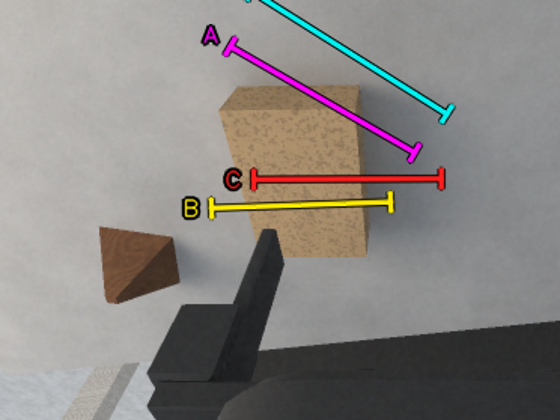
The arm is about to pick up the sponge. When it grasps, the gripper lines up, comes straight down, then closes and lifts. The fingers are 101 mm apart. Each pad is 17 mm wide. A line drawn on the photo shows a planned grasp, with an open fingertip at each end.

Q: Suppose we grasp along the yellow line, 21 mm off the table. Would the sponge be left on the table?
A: No
